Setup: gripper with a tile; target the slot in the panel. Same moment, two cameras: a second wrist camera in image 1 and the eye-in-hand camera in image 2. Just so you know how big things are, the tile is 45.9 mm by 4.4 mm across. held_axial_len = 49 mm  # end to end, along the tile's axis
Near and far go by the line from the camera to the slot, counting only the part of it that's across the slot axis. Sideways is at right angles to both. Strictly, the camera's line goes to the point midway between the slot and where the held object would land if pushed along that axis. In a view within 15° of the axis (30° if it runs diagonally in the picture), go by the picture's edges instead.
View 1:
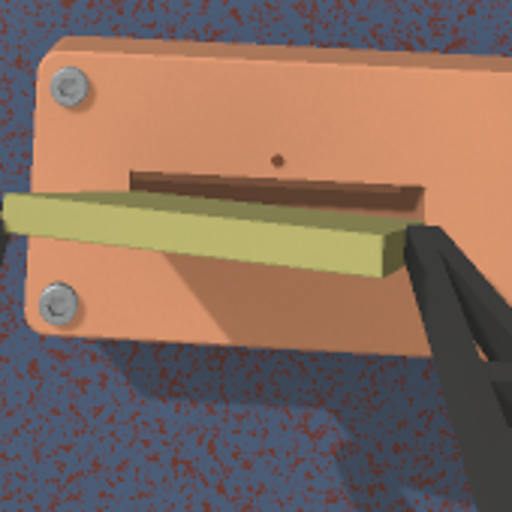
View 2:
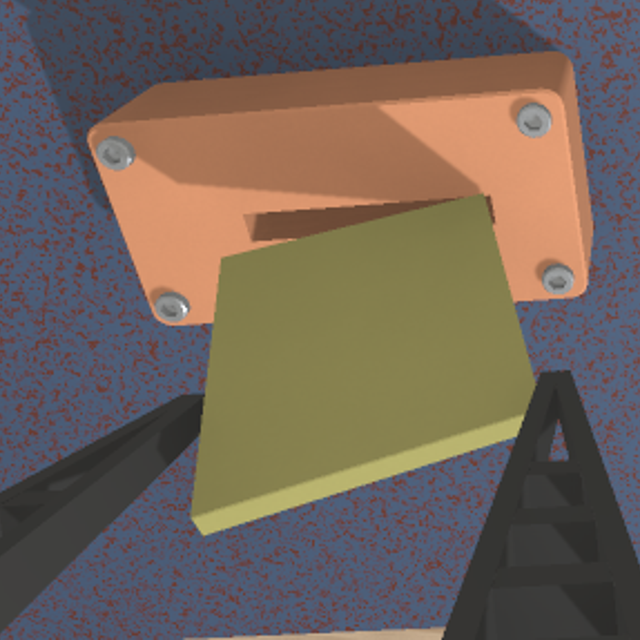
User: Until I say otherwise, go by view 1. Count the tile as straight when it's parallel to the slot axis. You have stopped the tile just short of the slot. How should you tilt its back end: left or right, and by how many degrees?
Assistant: Right, 12°
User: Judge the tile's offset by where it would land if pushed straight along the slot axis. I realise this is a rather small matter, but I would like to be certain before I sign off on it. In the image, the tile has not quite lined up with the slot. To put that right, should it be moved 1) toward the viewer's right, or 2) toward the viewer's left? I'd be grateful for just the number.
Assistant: 1
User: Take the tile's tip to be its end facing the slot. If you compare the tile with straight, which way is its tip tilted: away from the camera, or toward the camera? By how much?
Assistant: Away from the camera, 18 degrees
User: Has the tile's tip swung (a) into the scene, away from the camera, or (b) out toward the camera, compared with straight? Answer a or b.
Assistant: a
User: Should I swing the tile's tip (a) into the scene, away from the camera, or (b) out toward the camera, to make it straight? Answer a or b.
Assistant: b
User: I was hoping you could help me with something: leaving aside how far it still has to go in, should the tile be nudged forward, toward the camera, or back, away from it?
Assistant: forward
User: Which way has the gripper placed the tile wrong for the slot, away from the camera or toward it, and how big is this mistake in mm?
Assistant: Away from the camera, 1.1 mm.
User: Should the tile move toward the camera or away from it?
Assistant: toward
